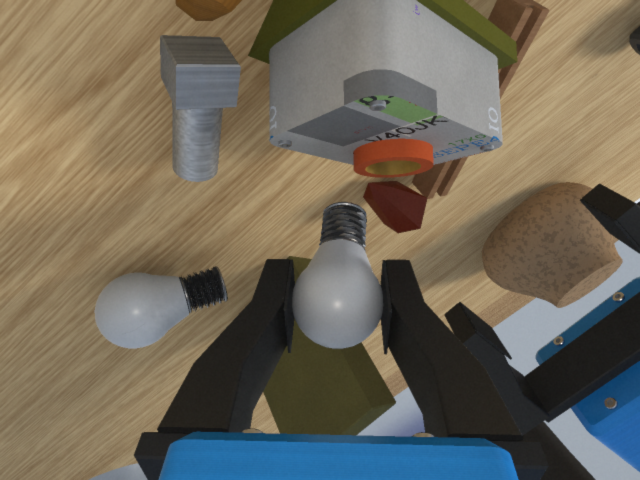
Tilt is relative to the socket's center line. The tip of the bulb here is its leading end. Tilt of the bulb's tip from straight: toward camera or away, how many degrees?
Away, 27°
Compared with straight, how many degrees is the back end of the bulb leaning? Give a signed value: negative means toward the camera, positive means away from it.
-27°
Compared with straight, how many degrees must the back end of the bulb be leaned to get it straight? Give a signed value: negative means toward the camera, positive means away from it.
+27°
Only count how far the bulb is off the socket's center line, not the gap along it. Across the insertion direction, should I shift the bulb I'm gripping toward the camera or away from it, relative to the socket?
I should shift it toward the camera.
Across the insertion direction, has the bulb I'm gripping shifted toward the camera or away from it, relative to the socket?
It has shifted away from the camera.
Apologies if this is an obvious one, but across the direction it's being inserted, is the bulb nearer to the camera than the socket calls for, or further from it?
further
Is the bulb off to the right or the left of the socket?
It's off to the left.
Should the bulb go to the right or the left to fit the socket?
It should go to the right.
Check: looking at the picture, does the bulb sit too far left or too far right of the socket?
Too far left
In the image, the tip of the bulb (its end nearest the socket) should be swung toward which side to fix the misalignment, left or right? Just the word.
left
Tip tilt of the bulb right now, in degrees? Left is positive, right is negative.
-4°
